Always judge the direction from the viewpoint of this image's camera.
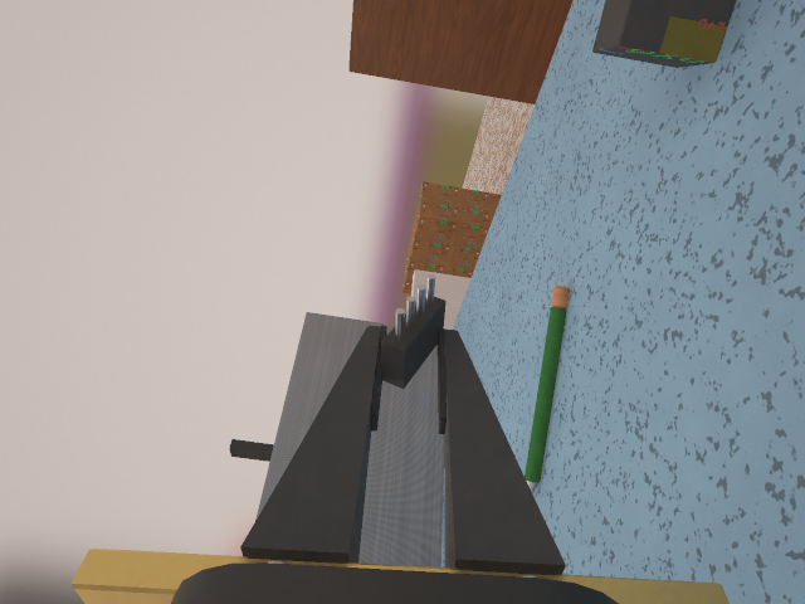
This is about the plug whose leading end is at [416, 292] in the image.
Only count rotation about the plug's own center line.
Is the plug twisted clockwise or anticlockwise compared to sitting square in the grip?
clockwise

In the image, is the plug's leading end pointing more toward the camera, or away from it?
toward

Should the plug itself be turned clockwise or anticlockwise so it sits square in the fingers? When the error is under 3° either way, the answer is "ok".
anticlockwise
